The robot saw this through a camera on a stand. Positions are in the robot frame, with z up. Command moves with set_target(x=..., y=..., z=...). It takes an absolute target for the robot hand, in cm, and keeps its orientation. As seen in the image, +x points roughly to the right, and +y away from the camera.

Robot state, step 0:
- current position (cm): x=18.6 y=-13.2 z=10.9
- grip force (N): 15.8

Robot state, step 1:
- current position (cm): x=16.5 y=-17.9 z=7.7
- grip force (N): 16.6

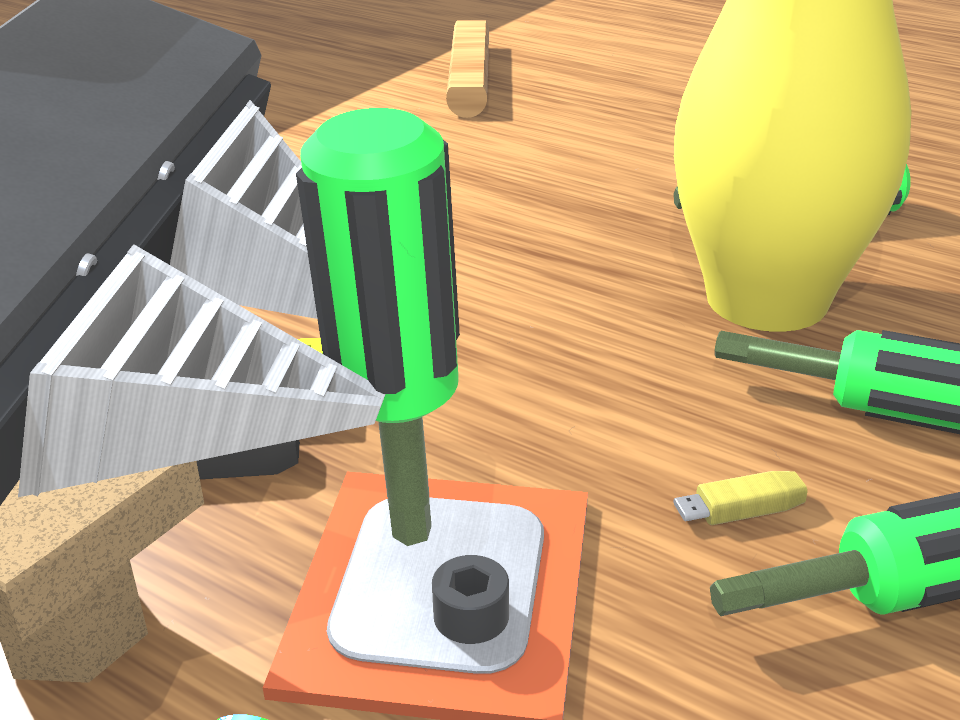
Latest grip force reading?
16.6 N
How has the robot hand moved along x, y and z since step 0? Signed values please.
x=-2.1 y=-4.7 z=-3.2
